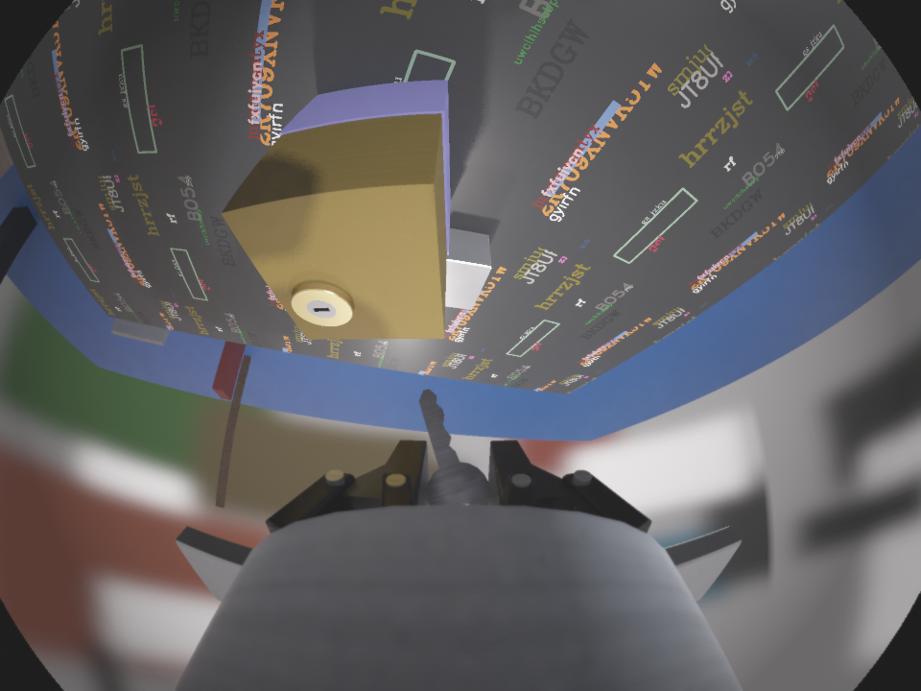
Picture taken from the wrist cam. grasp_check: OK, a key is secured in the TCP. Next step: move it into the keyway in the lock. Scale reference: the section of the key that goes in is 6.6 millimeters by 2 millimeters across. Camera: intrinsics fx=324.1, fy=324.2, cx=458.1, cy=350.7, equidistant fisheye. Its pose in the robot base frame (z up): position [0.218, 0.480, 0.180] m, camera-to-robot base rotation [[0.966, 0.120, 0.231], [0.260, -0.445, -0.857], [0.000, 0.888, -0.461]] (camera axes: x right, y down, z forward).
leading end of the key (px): (426, 390)
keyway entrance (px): (321, 309)
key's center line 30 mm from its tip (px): (454, 479)
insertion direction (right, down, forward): [0.00, -0.89, 0.46]
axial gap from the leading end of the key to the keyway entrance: 33.8 mm
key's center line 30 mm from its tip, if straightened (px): (423, 483)
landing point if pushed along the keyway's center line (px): (430, 305)
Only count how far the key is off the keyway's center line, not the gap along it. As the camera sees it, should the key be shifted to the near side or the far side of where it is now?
the far side
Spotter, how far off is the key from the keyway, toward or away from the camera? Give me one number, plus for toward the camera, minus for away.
+15.1 mm
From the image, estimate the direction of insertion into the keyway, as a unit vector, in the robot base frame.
[0.00, 0.00, -1.00]
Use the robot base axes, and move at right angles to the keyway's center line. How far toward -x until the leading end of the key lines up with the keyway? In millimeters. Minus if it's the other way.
42.7
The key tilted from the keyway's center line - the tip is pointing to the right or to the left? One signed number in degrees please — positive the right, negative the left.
-17
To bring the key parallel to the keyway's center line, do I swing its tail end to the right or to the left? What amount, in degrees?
left, 17°
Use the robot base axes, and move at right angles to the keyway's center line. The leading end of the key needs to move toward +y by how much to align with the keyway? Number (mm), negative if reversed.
-12.8
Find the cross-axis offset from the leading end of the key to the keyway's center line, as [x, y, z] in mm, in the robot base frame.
[-42.7, -12.8, 0.0]
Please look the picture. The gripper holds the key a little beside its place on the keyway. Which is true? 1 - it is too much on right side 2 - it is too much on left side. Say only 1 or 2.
1
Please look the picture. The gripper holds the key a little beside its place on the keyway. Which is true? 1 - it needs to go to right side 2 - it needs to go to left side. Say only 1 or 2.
2
